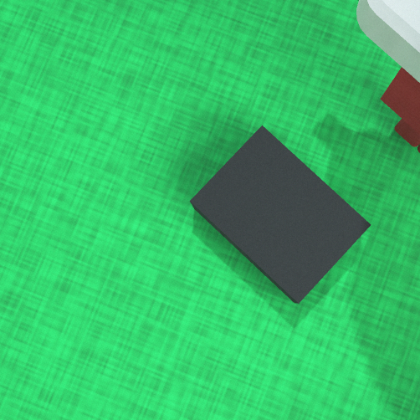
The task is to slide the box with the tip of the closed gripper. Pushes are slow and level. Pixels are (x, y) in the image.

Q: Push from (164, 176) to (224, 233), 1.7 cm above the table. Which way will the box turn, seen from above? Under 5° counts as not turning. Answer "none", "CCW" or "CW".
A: CCW
